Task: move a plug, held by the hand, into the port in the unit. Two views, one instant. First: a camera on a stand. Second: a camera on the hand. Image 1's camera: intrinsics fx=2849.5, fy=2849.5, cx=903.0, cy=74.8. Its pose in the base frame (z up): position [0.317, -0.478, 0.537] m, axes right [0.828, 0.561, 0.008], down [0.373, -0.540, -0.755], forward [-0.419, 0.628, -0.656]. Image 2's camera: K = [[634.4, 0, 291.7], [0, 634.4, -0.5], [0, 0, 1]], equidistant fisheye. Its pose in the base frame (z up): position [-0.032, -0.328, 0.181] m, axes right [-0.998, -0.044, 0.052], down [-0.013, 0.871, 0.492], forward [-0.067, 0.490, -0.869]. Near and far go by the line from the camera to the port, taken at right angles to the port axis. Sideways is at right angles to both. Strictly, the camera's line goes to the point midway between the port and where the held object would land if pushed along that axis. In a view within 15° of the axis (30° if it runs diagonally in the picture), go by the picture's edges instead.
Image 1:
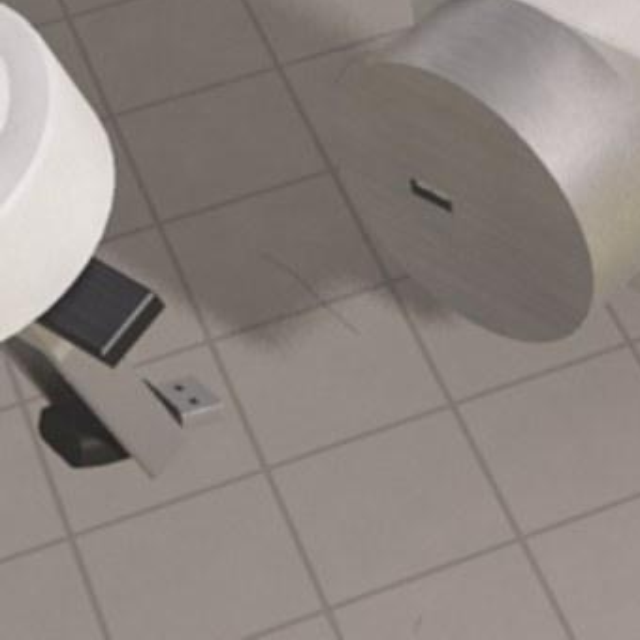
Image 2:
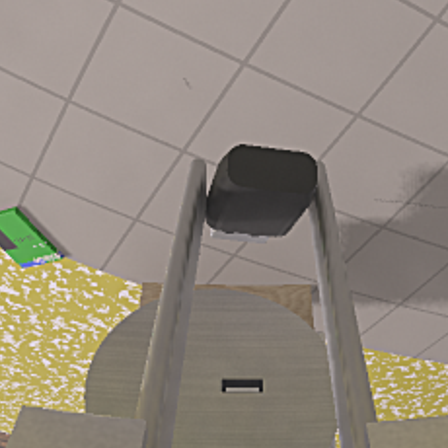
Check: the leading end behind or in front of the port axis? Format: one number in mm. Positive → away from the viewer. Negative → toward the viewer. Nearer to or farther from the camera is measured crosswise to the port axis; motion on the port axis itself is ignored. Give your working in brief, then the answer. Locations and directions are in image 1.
Image 1: leading end at (207, 397), port at (431, 195)
Image 2: leading end at (238, 231), port at (242, 385)
Let g be the gap along the axis, d the offset away from image 1's camera, and s the offset downward in image 1
s ≈ 1.8 mm
In image 1 it looks 62.5 mm out along the axis: 0.86 g + 0.5 d = 62.5
In image 2 it looks 0.2 mm across the axis (right is positive): 0.64 d - 0.77 s = 0.2
Solving: g = 71.2 mm, d = 2.5 mm
Final answer: 2.5
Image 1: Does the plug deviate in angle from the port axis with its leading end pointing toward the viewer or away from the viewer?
away
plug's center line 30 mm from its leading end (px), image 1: (83, 431)
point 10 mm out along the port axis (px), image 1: (401, 221)
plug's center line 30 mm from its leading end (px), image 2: (266, 181)
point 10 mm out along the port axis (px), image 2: (241, 371)
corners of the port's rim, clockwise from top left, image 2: (221, 378), (263, 378), (263, 392), (221, 392)
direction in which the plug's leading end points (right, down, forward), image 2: [-0.23, 0.61, 0.76]
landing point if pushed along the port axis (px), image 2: (242, 377)
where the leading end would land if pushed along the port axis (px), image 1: (432, 205)
